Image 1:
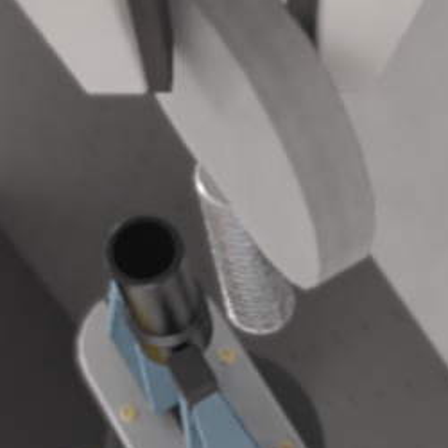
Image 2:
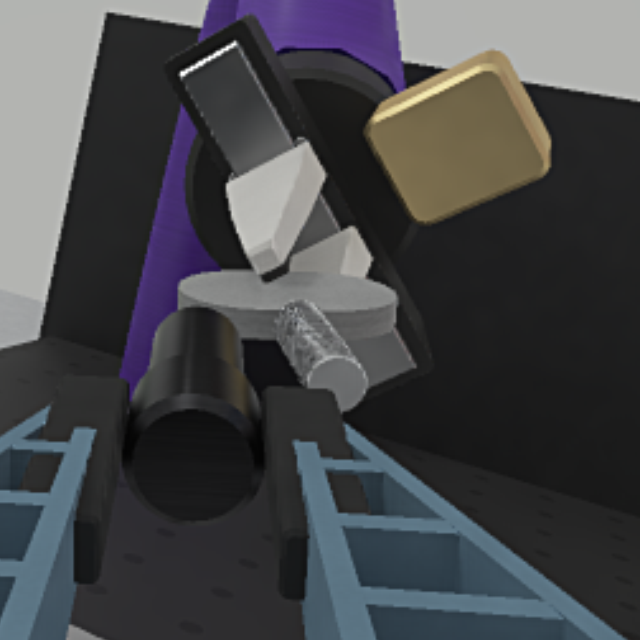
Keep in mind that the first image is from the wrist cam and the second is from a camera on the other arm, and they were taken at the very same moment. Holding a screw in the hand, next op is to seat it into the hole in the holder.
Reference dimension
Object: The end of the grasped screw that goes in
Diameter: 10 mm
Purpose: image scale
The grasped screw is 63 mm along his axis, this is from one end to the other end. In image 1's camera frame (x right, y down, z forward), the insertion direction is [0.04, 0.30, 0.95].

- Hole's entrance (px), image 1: (143,250)
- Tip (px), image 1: (260,304)
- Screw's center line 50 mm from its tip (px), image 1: (221,66)
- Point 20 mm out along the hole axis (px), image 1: (121,192)
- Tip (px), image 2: (337,385)
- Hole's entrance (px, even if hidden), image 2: (197,348)
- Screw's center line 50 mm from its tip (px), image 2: (283,300)
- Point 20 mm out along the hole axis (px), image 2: (198,308)
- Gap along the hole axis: 12.5 mm
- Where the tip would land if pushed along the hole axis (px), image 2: (346,415)
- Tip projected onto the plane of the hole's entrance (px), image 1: (263,332)
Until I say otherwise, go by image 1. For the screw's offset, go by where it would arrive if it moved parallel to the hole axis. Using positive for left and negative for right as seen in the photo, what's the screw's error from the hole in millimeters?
-15.2 mm
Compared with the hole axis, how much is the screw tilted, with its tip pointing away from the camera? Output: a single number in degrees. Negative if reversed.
-6
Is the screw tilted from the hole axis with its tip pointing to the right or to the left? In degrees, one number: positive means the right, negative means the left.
1
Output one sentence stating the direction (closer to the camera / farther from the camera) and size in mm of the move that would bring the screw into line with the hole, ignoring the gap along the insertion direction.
Move it 18.8 mm farther from the camera.
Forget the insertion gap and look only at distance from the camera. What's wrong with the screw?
Too close to the camera.
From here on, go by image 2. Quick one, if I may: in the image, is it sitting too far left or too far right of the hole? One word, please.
right
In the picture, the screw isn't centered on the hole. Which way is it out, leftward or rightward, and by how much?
Rightward, 20.1 mm
